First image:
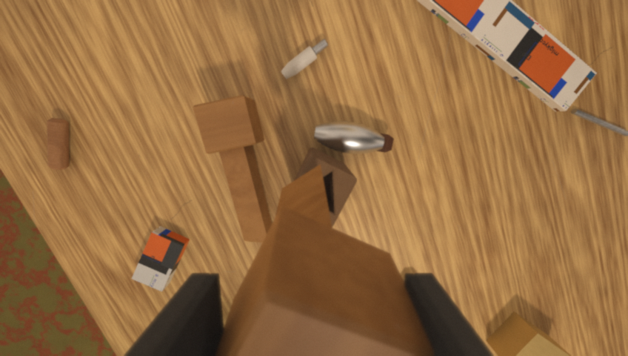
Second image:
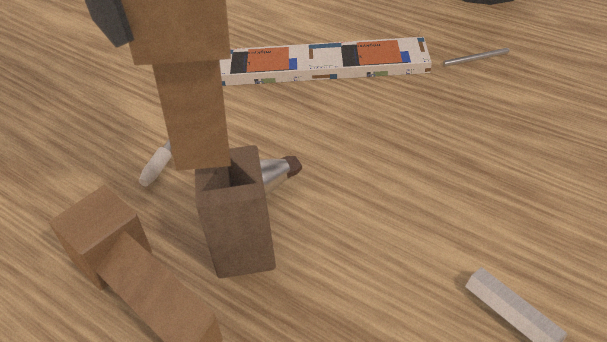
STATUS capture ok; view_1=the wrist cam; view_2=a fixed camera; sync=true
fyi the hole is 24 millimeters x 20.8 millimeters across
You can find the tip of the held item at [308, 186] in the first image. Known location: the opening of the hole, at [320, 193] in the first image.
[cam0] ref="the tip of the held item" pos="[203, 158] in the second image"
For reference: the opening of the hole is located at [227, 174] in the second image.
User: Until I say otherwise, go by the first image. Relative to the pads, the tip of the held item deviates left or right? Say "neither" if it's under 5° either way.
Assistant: neither

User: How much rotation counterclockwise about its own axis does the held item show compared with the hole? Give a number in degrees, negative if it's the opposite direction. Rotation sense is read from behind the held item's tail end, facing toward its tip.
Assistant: -1

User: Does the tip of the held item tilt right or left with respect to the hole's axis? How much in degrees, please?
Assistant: Left, 1°

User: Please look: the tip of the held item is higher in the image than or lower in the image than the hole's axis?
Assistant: Higher

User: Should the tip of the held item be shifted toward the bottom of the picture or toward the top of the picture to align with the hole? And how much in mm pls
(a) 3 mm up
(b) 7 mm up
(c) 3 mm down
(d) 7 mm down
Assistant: d

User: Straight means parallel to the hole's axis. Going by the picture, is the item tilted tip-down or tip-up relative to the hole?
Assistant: tip-up

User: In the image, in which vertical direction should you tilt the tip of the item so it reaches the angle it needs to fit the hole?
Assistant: Down
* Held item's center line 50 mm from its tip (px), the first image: [309, 240]
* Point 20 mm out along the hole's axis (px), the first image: [322, 204]
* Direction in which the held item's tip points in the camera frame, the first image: [-0.04, -0.33, 0.94]
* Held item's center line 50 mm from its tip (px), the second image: [189, 70]
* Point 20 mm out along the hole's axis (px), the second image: [220, 141]
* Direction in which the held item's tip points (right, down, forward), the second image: [-0.03, 0.62, 0.78]
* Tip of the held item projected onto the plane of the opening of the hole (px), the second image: [207, 172]
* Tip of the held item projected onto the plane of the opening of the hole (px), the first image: [308, 182]

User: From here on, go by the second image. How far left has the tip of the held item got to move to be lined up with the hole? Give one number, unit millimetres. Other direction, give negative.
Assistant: -9

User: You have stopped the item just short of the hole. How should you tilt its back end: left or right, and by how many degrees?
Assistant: Left, 3°

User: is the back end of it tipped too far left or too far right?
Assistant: right
